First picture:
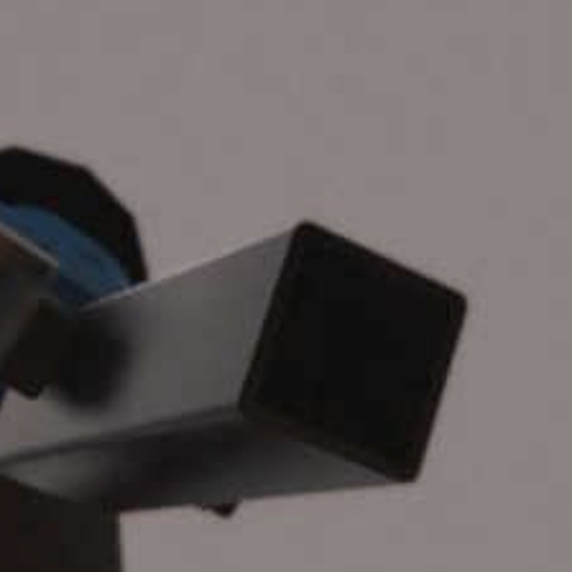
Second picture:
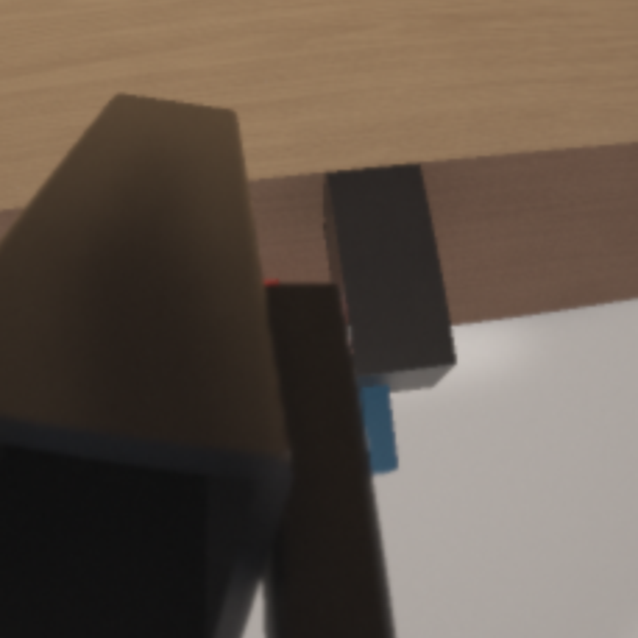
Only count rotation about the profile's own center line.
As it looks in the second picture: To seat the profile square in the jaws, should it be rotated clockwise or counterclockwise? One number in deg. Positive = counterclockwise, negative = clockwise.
10
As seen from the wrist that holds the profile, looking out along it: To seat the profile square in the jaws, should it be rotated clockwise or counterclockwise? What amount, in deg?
10° counterclockwise
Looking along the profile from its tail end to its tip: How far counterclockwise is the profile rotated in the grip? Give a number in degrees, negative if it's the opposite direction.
-10
